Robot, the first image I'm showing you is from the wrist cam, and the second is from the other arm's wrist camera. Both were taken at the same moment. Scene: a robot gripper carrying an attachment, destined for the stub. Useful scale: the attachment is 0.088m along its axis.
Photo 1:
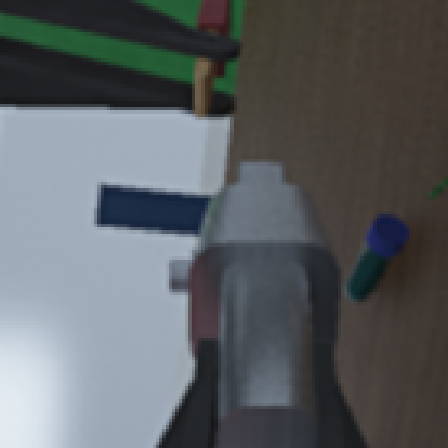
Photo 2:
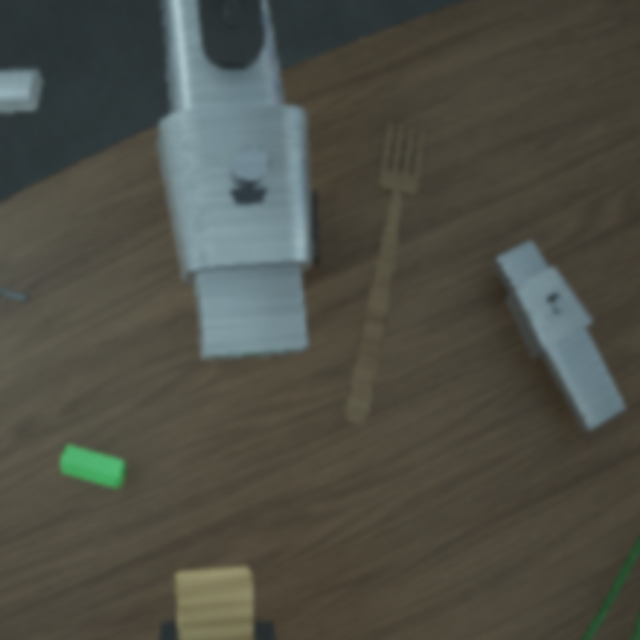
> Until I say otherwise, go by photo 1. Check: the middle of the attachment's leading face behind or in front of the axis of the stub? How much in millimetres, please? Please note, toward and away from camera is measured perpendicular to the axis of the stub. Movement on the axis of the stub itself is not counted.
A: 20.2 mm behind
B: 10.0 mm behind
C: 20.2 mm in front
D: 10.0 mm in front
B
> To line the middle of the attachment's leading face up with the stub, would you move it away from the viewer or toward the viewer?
toward
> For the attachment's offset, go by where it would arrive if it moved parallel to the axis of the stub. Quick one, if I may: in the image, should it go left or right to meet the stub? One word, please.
left
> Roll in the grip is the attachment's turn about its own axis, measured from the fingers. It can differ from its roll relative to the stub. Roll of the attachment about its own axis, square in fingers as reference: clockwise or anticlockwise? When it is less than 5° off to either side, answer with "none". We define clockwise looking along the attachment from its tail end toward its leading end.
none
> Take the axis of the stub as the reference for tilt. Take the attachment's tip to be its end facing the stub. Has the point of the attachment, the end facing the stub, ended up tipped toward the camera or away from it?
Away from it
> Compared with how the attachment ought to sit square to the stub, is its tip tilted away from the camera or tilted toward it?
Away from the camera
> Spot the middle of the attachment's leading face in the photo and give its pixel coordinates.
x=261, y=202
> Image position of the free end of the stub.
x=201, y=96
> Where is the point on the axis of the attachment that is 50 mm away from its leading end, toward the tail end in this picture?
x=264, y=321
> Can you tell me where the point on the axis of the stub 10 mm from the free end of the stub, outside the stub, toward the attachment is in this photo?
x=198, y=109
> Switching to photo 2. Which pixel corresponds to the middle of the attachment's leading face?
x=253, y=355
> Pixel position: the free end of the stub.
x=213, y=569
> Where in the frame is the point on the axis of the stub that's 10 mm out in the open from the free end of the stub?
x=211, y=515
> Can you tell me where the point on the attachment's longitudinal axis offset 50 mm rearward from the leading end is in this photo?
x=228, y=120
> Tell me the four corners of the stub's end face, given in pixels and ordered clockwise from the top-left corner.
x=180, y=570, x=244, y=566, x=246, y=568, x=181, y=572
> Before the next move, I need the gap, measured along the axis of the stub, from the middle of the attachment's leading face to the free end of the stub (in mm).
38.9 mm
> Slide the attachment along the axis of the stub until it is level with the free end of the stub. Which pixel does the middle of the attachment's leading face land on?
x=262, y=547
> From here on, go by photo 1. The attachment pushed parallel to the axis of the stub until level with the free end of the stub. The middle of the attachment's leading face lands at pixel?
x=262, y=136
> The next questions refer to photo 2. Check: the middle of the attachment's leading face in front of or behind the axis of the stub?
behind
